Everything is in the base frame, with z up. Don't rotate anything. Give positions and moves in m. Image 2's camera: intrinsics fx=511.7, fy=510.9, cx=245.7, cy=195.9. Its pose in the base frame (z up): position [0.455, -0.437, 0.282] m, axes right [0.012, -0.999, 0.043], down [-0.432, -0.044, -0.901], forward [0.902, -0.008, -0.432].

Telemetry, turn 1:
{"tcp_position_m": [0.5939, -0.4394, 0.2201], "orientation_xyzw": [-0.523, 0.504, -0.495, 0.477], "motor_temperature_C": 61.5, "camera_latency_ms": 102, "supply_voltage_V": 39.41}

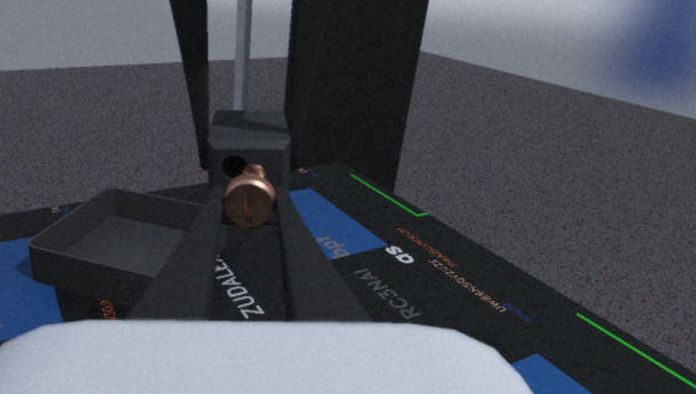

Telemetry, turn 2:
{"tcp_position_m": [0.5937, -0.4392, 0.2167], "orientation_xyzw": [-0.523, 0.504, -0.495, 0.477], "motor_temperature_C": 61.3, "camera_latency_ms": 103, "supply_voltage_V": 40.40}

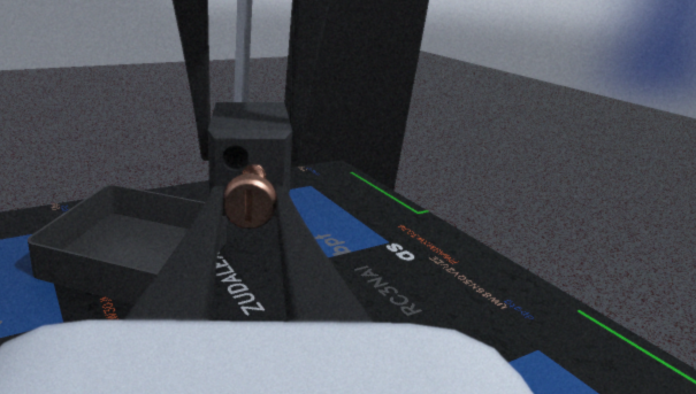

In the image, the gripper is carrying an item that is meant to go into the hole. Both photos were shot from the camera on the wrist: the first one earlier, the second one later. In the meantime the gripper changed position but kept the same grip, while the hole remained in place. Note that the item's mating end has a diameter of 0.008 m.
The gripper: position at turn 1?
[0.5939, -0.4394, 0.2201]
